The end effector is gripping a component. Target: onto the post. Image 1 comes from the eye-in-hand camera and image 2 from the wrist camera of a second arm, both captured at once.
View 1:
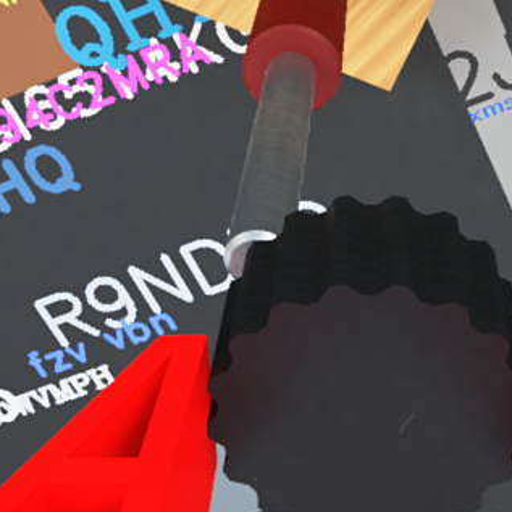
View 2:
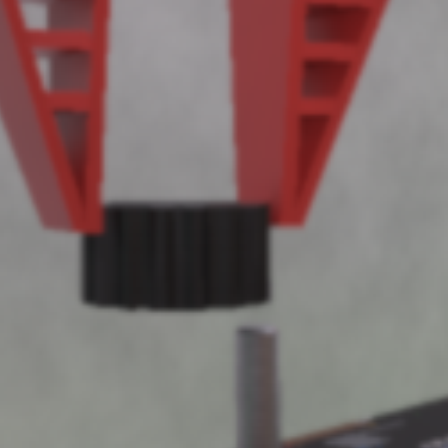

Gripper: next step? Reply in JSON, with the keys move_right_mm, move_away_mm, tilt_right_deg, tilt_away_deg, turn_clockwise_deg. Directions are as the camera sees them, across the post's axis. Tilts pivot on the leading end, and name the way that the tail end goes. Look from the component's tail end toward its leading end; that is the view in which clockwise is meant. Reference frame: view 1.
{"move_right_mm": -11.3, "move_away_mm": -2.7, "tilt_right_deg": 0, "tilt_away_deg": 0, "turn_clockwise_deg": 0}

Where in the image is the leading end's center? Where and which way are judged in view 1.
(370, 319)

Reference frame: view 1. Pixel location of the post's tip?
(257, 263)

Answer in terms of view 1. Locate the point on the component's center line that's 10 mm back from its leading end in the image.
(369, 389)

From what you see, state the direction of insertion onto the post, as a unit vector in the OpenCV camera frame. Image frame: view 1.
[0.00, -0.43, 0.90]

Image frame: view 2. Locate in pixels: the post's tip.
(257, 326)

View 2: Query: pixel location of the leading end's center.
(176, 301)

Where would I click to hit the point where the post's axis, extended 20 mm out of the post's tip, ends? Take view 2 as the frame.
(256, 188)

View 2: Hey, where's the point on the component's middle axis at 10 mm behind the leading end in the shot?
(175, 231)

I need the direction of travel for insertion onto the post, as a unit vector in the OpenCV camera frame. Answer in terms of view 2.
[0.00, 1.00, -0.02]

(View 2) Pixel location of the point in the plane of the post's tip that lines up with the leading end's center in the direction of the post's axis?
(177, 327)

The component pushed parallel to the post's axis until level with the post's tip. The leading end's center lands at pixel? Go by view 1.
(371, 296)
